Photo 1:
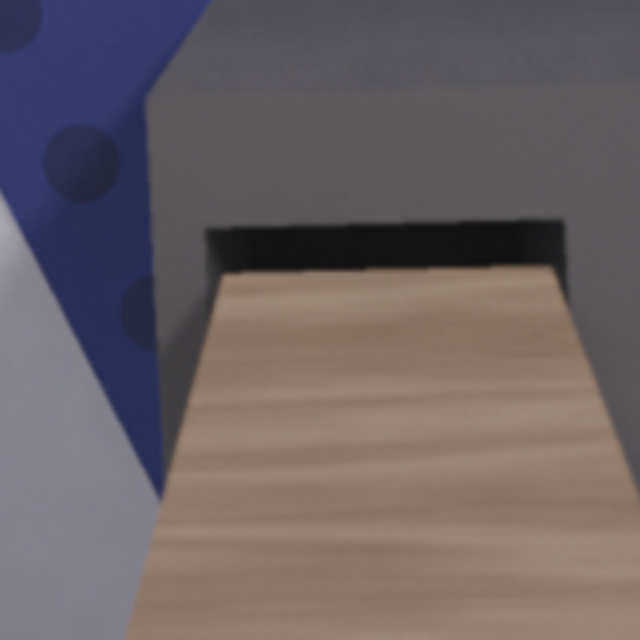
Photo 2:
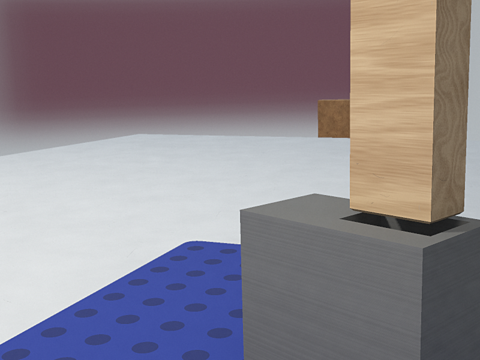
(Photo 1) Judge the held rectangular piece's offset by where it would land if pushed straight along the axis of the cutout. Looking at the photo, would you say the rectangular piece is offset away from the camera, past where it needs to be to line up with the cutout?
Yes

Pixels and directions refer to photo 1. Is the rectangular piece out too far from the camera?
Yes

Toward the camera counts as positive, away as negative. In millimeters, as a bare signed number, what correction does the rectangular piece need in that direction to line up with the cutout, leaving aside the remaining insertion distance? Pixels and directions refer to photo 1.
1.8
